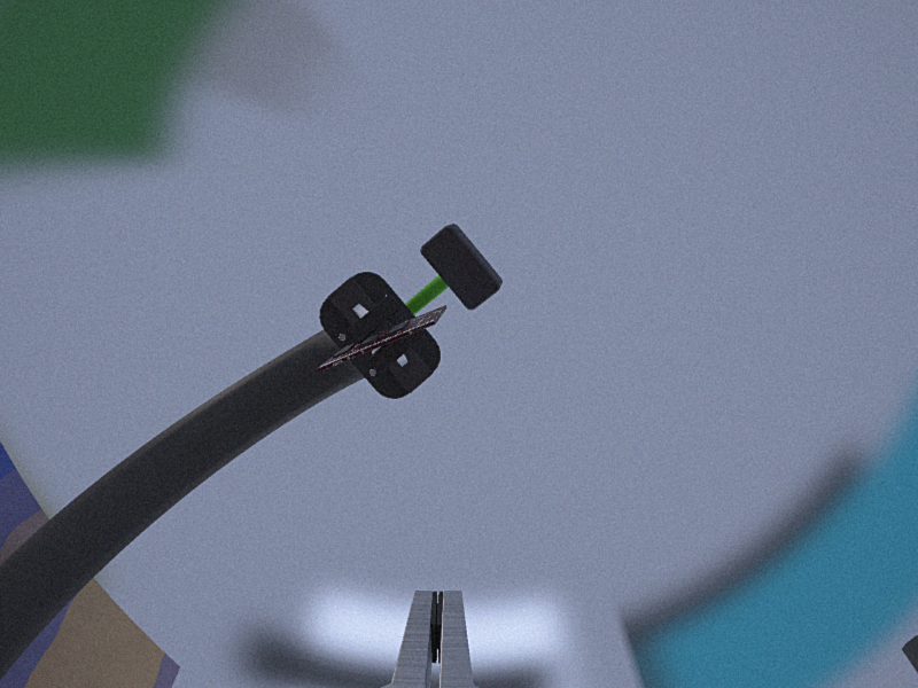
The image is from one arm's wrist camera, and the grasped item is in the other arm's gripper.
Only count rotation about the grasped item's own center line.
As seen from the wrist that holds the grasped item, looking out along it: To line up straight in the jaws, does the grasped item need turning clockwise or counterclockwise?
clockwise

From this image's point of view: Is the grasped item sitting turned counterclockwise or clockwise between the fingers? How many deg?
17° clockwise

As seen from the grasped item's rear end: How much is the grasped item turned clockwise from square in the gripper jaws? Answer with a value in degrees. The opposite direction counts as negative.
-17
